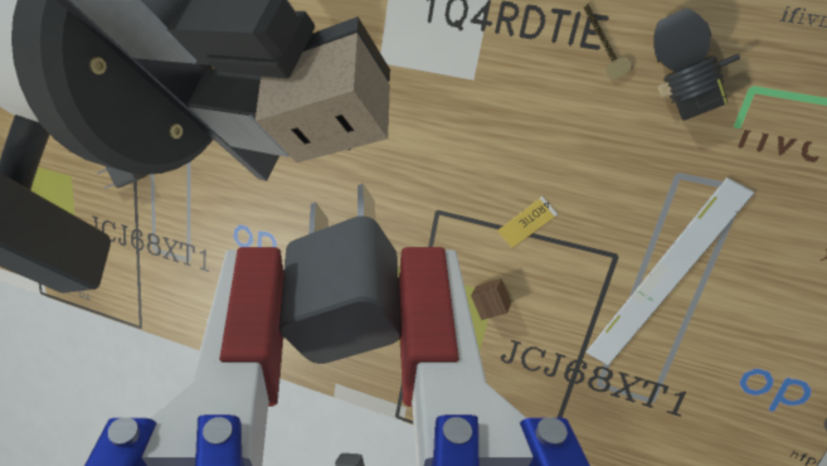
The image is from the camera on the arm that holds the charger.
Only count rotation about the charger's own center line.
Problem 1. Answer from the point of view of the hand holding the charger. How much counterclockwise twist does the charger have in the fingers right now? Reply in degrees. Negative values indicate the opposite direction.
27
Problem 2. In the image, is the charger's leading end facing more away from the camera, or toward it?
away
